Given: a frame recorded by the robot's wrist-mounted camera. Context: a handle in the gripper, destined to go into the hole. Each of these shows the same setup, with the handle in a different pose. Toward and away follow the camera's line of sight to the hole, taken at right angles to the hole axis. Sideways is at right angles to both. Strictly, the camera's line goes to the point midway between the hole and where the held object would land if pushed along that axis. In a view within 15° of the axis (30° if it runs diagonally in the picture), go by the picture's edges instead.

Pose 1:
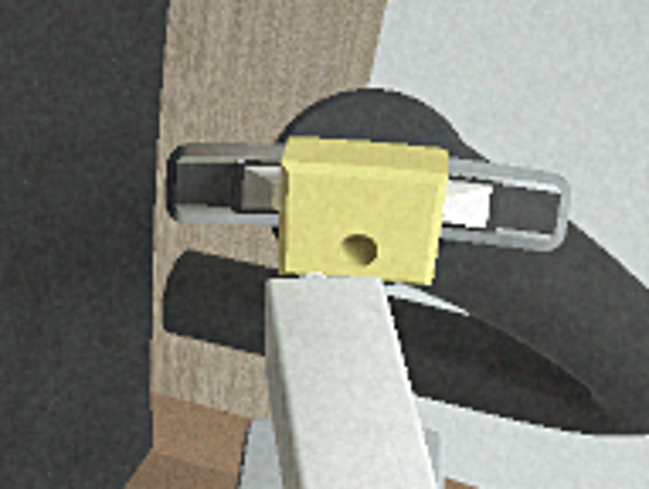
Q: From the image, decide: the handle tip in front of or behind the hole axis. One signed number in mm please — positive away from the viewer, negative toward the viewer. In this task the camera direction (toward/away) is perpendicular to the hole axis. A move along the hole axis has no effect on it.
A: -0.5
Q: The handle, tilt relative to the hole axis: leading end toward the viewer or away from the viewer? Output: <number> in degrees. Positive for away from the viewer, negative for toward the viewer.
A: +4
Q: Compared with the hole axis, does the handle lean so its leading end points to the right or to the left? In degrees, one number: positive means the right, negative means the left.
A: -10
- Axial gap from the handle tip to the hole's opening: 19.0 mm

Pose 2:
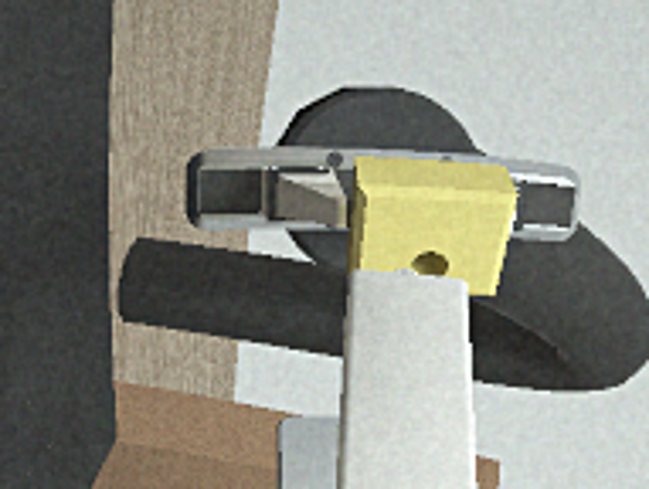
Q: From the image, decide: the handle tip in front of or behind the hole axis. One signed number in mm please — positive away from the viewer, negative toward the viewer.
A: -11.2
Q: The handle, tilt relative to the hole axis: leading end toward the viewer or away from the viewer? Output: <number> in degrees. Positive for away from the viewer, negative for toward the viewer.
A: +6
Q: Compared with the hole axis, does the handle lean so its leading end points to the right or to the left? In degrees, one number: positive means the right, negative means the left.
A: +5
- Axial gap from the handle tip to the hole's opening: 21.1 mm

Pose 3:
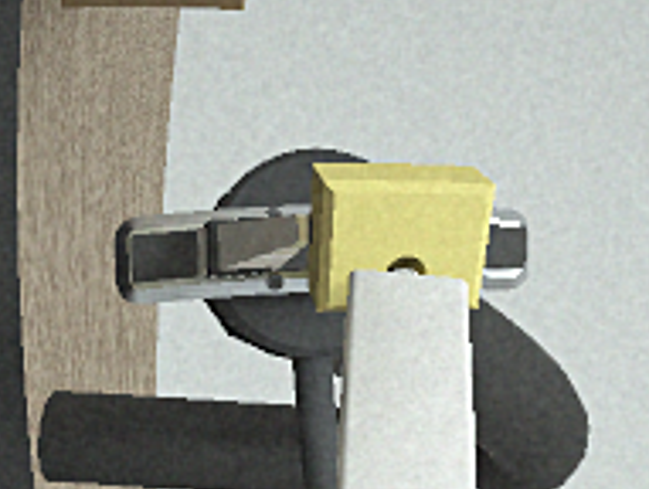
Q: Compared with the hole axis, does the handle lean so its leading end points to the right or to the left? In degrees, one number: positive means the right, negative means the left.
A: +15
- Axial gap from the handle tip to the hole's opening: 3.5 mm

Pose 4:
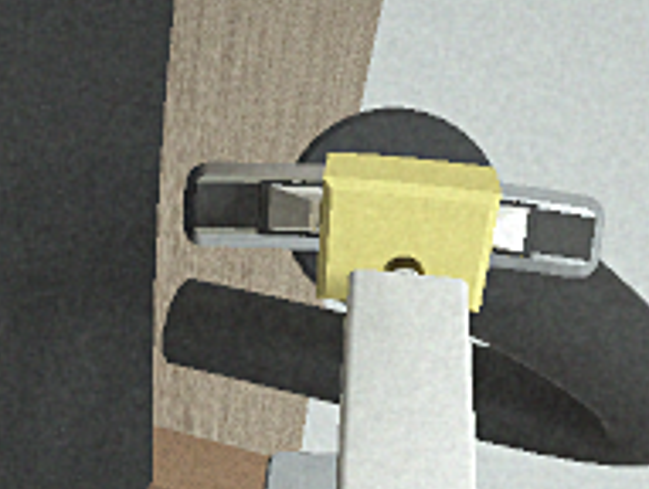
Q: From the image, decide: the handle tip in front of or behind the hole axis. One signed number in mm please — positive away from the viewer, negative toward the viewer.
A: 0.0
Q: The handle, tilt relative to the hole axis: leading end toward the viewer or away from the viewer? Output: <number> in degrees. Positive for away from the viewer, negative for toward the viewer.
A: 0
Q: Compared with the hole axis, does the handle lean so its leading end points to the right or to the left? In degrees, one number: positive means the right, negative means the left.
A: 0
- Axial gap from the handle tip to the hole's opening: 4.5 mm

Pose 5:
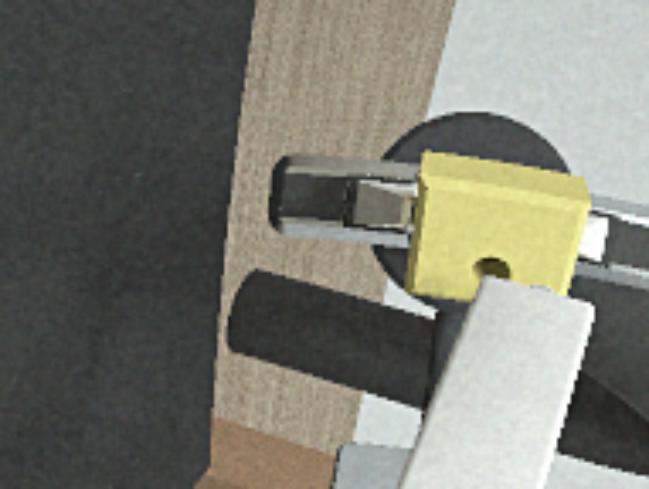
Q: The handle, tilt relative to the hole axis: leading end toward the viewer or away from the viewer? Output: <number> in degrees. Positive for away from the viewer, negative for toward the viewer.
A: +2
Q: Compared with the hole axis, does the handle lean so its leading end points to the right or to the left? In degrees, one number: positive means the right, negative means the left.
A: +11
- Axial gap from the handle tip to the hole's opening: 11.3 mm
